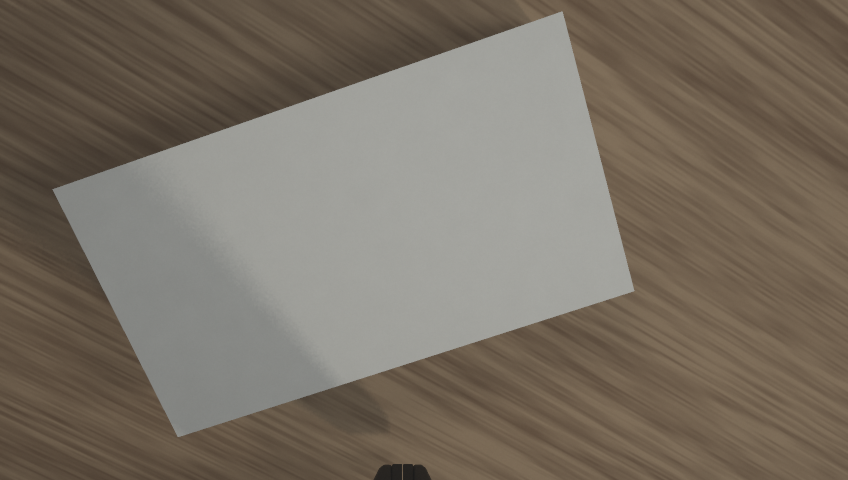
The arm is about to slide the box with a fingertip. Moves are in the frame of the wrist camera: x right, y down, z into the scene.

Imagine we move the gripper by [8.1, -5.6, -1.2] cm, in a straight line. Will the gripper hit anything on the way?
No
